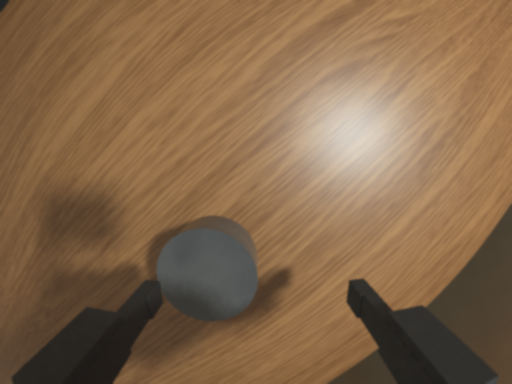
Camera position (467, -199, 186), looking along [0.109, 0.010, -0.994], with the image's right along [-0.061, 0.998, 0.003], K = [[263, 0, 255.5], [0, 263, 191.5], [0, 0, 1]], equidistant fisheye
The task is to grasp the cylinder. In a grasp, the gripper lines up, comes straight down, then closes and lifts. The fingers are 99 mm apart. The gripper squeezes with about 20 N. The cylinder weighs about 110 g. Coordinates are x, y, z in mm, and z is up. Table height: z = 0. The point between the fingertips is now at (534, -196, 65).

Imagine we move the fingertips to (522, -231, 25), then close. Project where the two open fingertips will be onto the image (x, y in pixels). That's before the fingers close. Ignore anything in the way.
(133, 243) and (277, 246)

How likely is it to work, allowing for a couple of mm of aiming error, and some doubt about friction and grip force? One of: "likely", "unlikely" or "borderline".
likely
